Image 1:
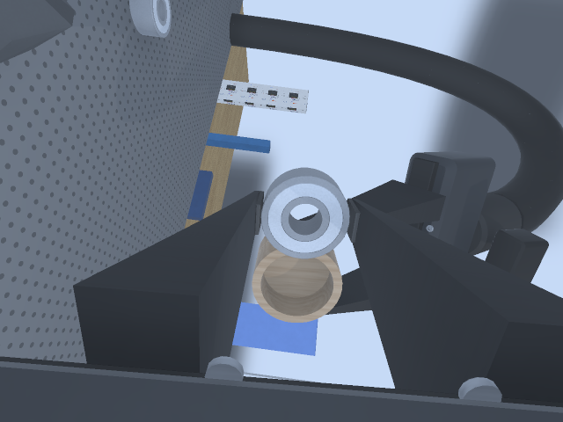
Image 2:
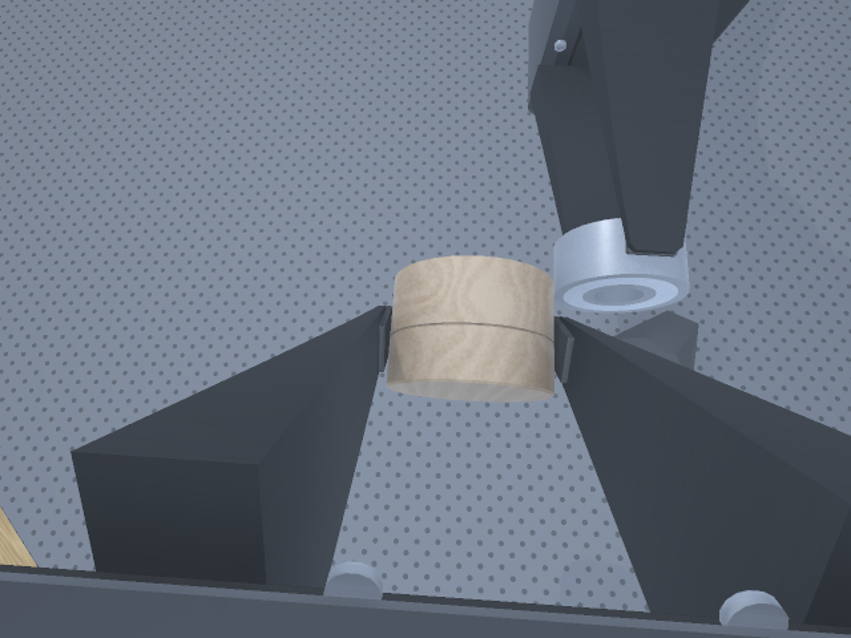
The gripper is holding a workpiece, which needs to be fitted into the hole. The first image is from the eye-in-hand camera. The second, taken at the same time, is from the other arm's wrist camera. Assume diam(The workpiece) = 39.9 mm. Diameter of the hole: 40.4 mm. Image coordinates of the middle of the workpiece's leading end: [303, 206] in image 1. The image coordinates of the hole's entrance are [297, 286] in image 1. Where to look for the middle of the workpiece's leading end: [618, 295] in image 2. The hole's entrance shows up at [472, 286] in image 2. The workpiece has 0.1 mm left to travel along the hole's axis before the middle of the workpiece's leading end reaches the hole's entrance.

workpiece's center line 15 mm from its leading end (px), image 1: [305, 217]
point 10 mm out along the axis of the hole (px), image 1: [297, 297]
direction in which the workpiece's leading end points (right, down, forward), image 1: [0.03, -0.34, 0.94]
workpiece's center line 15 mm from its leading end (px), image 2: [616, 252]
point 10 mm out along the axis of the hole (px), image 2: [474, 257]
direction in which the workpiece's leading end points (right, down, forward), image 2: [-0.06, 0.96, -0.26]
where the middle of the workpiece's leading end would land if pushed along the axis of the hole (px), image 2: [618, 296]
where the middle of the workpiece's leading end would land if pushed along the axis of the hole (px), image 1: [303, 206]
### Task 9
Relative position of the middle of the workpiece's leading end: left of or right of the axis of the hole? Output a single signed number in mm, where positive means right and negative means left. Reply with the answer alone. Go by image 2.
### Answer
+45
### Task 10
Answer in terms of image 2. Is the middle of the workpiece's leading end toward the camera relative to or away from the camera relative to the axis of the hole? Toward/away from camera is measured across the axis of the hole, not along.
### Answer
away
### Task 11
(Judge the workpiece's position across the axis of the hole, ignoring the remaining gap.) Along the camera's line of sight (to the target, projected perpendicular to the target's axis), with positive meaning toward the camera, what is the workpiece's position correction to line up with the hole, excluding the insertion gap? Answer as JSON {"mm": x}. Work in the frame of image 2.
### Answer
{"mm": 12}
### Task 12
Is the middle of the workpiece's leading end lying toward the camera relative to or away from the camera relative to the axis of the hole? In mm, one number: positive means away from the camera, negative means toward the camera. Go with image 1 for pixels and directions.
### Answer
-46
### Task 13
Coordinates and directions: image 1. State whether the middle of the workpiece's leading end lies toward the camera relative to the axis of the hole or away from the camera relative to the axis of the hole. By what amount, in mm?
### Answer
toward, 46 mm
